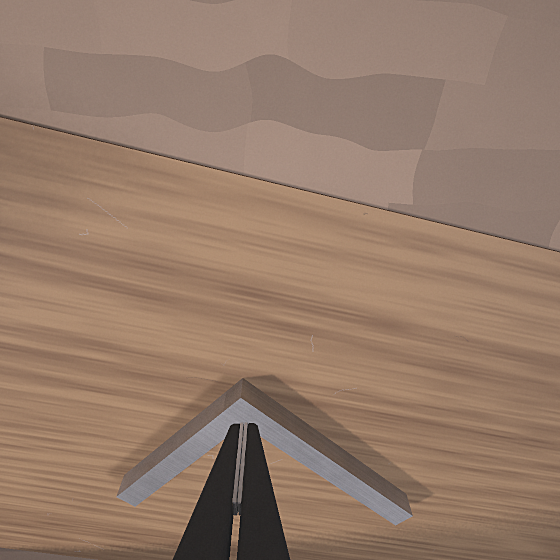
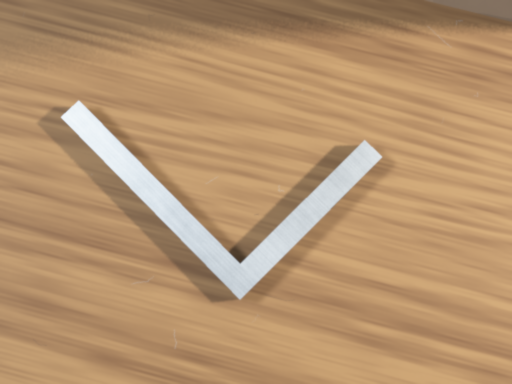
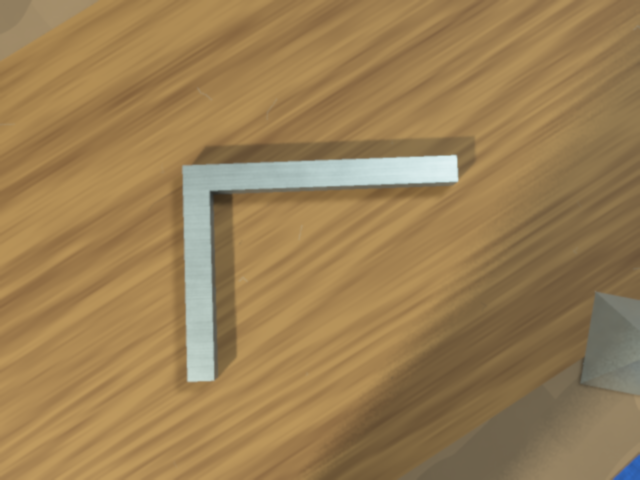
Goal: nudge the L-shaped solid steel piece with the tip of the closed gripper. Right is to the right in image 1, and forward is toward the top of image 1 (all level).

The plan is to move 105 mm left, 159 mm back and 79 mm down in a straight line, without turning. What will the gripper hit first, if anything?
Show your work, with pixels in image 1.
Path of the gripper's tip: [244, 428] to [93, 507]
Height above the table: 119 mm to 40 mm
Nothing is in the way.
Answer: Nothing
